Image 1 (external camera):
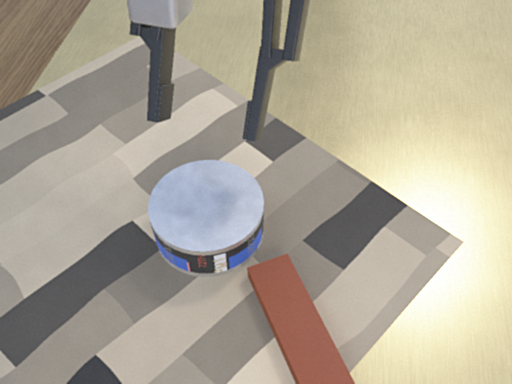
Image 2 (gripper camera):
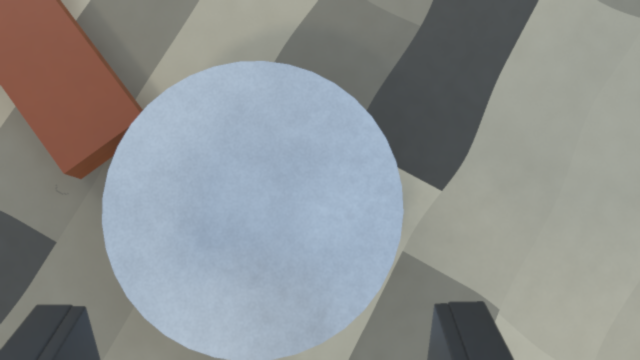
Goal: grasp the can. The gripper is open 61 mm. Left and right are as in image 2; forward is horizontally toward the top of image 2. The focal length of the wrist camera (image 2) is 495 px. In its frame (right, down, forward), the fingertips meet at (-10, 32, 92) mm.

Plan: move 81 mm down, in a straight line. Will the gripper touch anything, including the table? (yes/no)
yes

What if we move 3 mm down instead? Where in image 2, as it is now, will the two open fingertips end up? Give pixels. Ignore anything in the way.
(105, 349) and (423, 347)

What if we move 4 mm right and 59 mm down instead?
(196, 314) and (396, 312)
